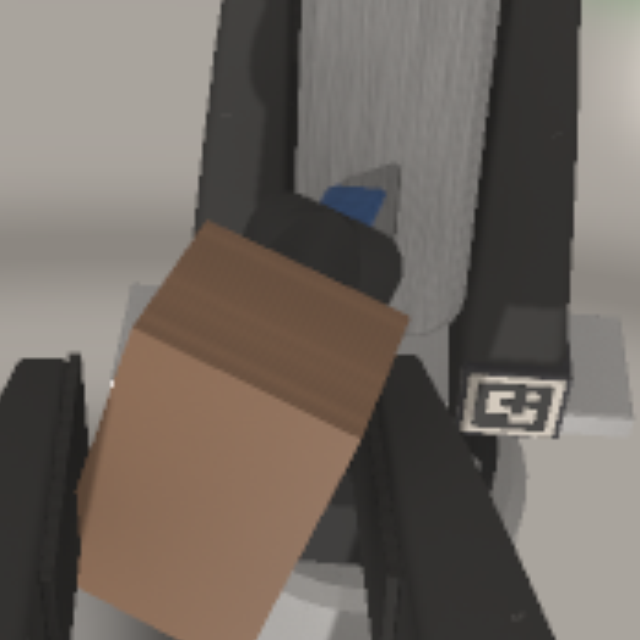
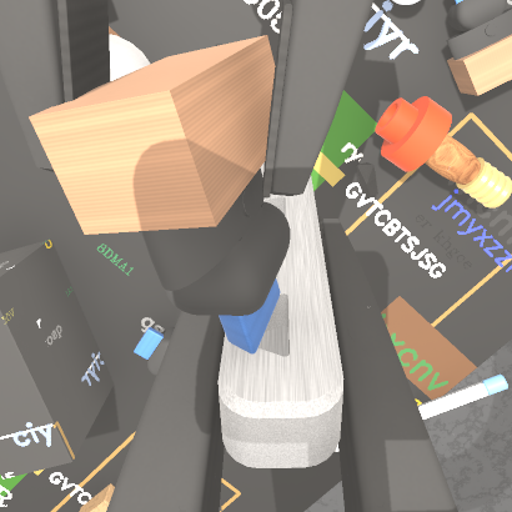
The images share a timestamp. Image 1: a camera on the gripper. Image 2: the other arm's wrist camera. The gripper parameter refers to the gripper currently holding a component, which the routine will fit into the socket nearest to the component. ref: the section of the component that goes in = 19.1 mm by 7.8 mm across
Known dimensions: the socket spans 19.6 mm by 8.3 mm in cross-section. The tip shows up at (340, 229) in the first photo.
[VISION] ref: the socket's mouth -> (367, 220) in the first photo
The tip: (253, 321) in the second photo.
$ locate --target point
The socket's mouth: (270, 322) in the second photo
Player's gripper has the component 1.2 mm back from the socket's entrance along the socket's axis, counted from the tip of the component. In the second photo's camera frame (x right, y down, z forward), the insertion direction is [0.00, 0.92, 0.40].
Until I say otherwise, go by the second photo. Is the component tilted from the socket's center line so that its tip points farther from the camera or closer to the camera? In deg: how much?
Closer, 2°
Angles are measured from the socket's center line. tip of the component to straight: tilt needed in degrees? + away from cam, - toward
+2°
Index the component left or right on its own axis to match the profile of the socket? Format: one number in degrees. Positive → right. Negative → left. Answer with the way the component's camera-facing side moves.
+17
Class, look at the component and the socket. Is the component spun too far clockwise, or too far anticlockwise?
clockwise
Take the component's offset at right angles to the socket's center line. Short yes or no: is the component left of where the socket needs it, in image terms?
Yes
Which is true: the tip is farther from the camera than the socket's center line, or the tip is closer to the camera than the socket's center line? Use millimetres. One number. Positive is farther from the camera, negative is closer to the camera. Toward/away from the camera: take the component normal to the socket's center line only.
-0.7
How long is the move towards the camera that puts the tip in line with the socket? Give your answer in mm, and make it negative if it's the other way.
-0.7
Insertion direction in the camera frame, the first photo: [0.11, -0.54, 0.84]
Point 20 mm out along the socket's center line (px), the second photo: (269, 248)
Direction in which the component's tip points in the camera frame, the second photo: [0.23, 0.90, 0.37]
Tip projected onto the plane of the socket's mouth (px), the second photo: (253, 325)
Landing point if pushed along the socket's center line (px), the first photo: (340, 224)
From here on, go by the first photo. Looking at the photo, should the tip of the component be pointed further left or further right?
It should be pointed further left.
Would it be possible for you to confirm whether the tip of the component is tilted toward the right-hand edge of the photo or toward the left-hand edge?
It is tilted toward the right-hand edge.
